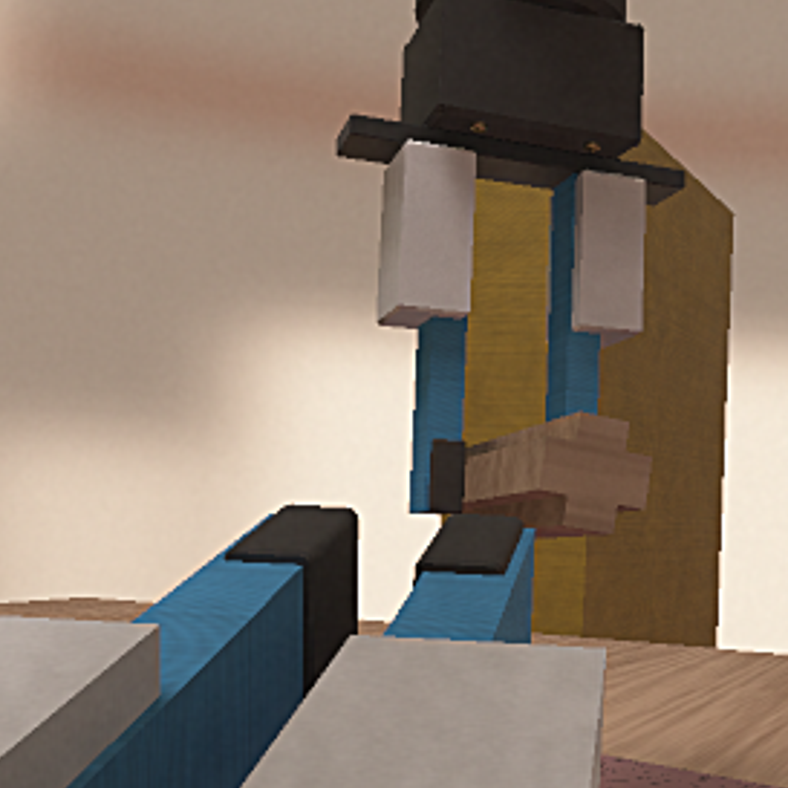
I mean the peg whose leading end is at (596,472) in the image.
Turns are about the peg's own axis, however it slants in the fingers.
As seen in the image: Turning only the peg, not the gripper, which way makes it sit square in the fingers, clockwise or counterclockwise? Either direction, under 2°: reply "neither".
Counterclockwise
